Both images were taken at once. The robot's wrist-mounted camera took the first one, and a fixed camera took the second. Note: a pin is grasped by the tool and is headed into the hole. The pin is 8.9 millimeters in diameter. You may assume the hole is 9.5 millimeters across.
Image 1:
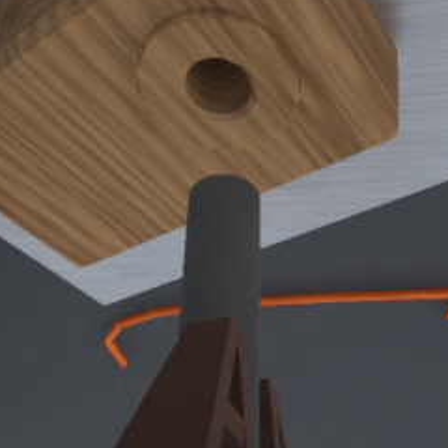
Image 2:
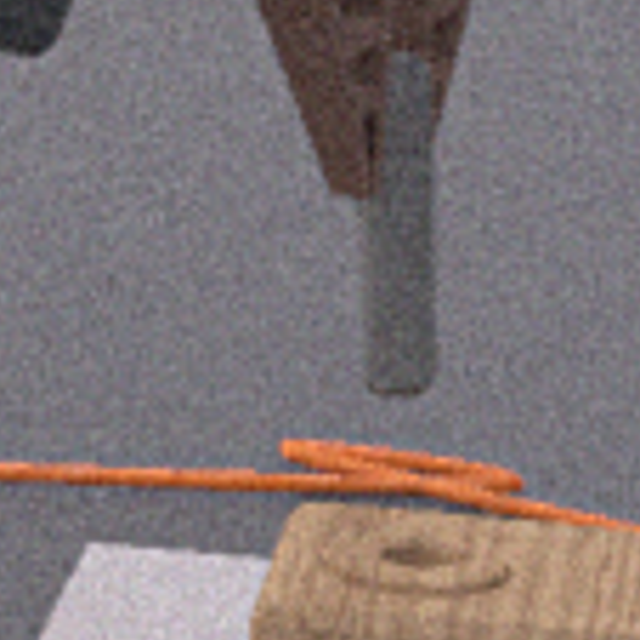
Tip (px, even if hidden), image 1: (225, 191)
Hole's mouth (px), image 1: (217, 90)
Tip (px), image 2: (400, 392)
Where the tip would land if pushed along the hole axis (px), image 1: (240, 86)
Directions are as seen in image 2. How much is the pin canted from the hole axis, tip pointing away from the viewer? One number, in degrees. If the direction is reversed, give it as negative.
-2.0
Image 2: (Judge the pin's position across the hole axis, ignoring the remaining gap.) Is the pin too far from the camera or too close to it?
Too far from the camera, by 1.3 mm.
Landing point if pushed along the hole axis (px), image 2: (391, 547)
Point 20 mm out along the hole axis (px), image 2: (427, 388)
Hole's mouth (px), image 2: (417, 552)
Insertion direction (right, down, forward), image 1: [0.09, -0.87, 0.48]
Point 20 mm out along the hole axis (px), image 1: (198, 201)
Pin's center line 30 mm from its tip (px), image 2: (394, 139)
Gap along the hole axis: 19.0 mm
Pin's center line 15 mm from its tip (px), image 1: (221, 289)
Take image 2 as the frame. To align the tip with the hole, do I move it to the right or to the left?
Right
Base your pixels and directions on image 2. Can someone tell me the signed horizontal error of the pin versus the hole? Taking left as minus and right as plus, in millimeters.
-3.1 mm
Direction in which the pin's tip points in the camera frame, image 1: [0.00, -0.87, 0.50]
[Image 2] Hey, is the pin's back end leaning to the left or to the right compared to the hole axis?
Left
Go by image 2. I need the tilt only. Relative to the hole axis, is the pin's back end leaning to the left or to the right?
Left
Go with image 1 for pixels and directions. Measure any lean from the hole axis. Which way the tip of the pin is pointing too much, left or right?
It points too much to the left.
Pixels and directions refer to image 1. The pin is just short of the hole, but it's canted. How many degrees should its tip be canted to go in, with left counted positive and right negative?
-4.6°
